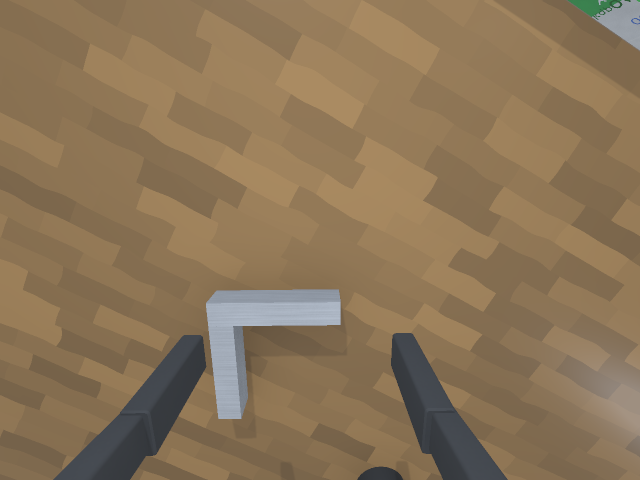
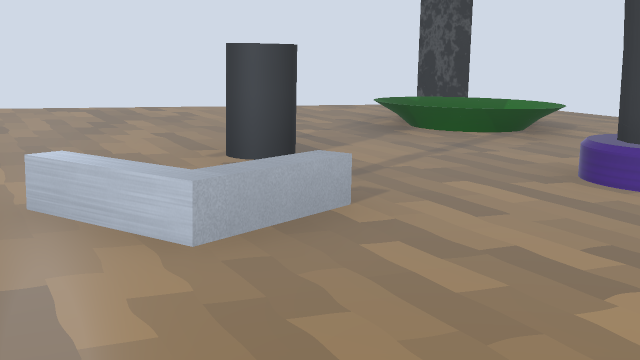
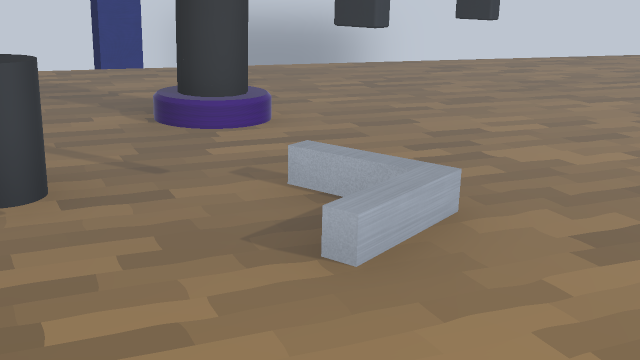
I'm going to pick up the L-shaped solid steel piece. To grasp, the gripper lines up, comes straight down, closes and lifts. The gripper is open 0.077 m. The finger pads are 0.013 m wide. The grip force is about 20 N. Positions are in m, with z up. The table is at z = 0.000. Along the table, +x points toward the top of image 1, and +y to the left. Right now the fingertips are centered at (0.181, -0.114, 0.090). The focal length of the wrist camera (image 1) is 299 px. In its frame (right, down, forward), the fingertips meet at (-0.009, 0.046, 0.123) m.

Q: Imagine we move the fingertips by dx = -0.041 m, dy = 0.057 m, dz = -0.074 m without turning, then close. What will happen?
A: It's held firmly, and lifts cleanly.
